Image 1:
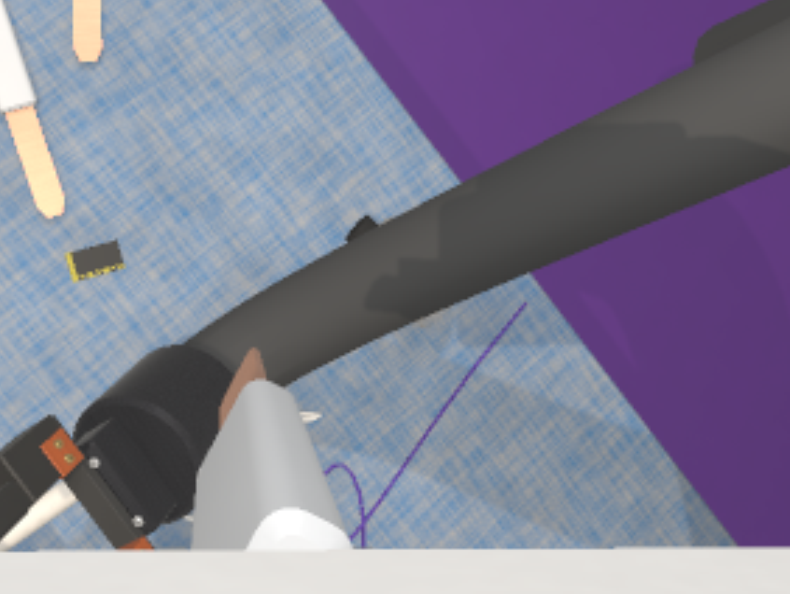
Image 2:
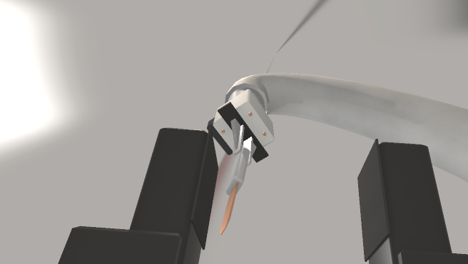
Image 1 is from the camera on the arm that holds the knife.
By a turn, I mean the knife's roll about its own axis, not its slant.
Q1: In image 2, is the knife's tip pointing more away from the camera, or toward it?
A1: Toward

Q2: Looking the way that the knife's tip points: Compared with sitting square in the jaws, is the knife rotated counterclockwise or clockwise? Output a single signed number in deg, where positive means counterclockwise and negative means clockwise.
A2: -28.0

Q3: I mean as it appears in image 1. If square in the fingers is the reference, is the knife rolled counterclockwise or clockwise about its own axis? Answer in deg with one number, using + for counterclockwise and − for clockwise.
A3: -28.0

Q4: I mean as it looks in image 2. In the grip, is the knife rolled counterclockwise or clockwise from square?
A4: Counterclockwise
